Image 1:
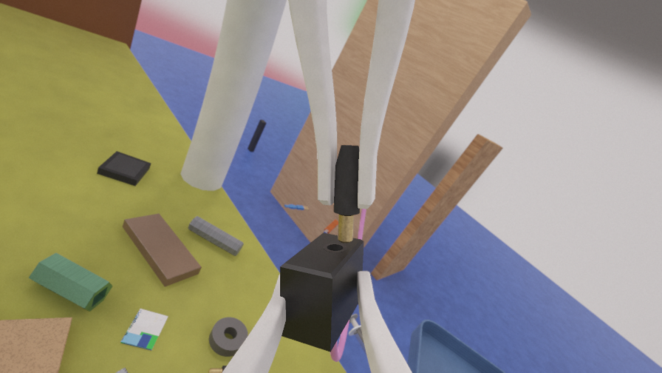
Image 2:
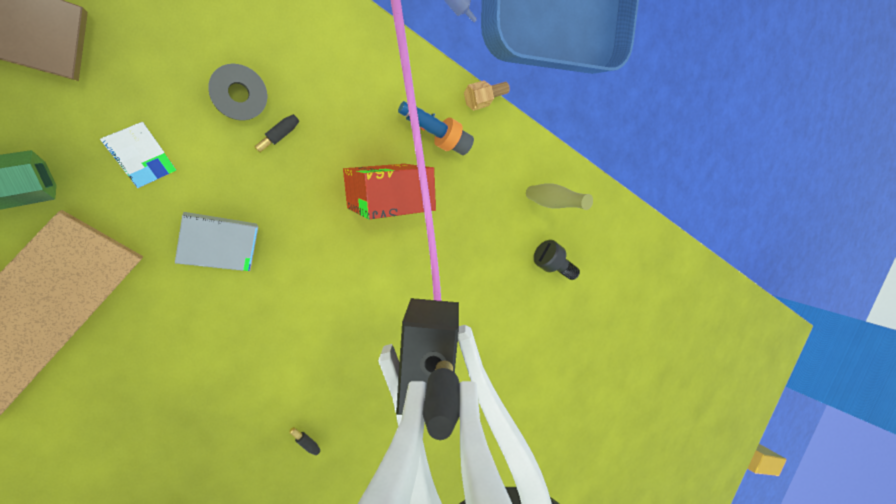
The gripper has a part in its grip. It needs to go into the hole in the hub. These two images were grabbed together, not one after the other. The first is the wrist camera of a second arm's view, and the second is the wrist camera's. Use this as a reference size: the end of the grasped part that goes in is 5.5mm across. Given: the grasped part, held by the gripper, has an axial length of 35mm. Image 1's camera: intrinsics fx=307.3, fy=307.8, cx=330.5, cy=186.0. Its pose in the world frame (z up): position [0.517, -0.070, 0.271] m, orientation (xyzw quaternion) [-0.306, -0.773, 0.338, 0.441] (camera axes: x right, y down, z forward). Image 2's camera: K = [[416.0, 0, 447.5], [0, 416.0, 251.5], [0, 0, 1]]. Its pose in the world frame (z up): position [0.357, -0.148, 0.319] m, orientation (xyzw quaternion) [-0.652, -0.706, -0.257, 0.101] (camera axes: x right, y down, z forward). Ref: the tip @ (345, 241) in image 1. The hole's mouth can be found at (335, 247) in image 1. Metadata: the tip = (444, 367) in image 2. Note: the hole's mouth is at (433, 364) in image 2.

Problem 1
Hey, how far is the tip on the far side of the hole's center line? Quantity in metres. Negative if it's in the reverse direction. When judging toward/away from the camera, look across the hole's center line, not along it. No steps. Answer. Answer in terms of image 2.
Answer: -0.0005

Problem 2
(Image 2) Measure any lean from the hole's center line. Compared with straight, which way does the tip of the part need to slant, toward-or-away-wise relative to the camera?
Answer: Toward the camera

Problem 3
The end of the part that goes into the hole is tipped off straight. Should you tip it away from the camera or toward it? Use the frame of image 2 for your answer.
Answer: toward

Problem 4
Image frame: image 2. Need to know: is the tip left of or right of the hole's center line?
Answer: Right
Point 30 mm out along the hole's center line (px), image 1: (337, 166)
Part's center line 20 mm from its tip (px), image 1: (347, 187)
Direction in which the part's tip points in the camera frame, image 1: [-0.04, 0.99, 0.15]
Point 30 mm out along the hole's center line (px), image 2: (426, 417)
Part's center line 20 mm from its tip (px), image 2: (442, 398)
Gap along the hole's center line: 0.0029 m
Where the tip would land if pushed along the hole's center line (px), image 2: (444, 363)
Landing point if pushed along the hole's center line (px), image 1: (344, 248)

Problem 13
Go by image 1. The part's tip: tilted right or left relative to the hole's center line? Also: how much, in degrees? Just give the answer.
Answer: 1° left

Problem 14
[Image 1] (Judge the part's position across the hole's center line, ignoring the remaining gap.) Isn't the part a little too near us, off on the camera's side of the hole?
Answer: Yes

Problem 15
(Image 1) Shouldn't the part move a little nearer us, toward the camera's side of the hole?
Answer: No
